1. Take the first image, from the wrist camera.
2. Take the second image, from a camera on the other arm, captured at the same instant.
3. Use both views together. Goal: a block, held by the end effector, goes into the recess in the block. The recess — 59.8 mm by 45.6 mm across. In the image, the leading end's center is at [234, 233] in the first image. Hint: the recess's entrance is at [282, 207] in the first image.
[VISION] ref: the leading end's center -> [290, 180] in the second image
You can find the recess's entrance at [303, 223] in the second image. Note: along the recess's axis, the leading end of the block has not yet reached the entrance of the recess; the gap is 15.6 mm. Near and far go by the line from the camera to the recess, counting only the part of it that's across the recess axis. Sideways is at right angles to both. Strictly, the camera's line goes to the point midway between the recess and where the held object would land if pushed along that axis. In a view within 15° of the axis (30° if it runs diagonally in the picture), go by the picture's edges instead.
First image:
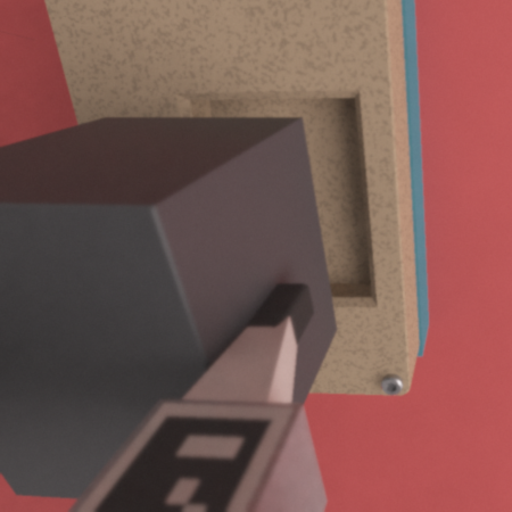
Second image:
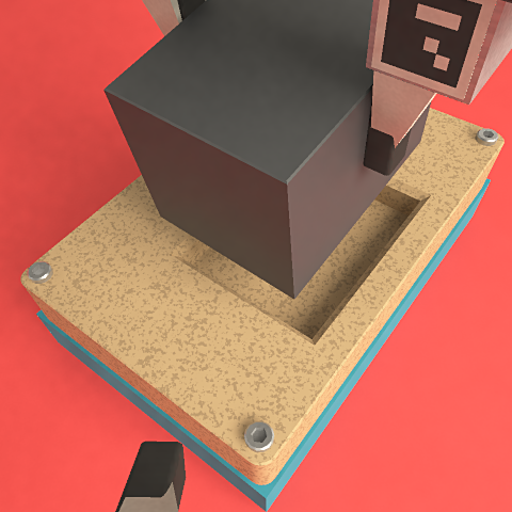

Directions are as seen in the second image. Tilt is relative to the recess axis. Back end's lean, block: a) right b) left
b

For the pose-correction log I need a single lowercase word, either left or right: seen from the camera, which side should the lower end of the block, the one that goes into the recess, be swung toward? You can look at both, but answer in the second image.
left

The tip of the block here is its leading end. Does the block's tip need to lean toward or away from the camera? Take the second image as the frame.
It needs to lean toward the camera.

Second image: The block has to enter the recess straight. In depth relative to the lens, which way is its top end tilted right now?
Toward the lens

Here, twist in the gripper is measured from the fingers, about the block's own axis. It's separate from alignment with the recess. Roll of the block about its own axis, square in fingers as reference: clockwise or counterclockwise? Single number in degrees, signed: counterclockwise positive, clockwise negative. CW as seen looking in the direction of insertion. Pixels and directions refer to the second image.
-1

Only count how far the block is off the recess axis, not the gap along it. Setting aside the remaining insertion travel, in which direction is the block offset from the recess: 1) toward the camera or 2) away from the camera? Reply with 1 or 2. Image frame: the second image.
2
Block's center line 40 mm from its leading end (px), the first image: [79, 373]
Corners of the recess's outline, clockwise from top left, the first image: [184, 101], [352, 98], [370, 301], [223, 299]
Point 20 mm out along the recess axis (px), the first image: [240, 236]
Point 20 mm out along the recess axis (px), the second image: [308, 171]
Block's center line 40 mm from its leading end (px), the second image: [283, 44]
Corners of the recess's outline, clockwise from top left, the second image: [179, 252], [297, 139], [422, 196], [312, 335]
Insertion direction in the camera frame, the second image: [0.05, 0.55, 0.84]
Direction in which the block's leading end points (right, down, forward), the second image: [0.13, 0.46, 0.88]
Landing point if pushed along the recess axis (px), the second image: [288, 219]
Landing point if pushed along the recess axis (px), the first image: [267, 210]

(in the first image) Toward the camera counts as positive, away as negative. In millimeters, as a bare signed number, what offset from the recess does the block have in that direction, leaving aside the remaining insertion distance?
-4

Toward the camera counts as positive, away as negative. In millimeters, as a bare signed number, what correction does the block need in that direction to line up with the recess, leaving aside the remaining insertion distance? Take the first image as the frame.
4

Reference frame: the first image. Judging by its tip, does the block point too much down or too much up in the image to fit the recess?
up
